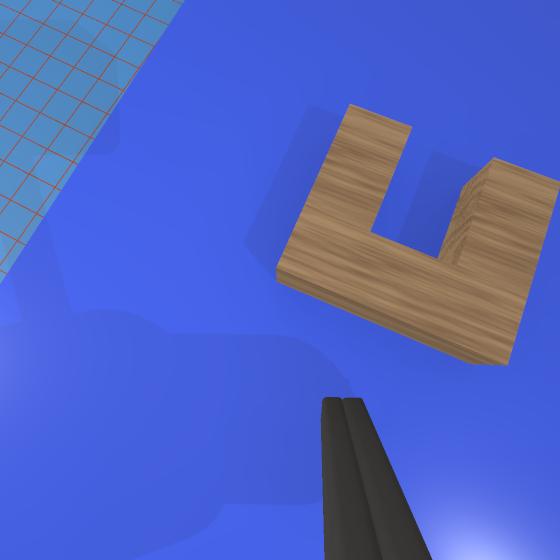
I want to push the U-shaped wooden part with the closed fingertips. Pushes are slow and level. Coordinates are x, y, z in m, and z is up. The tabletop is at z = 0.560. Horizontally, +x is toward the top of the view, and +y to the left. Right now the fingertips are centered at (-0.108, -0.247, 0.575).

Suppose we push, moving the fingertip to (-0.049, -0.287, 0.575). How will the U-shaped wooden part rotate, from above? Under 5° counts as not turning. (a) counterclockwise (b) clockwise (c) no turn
a

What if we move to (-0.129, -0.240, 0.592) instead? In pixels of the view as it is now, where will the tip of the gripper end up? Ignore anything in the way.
(329, 503)

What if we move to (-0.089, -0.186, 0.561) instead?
(168, 351)
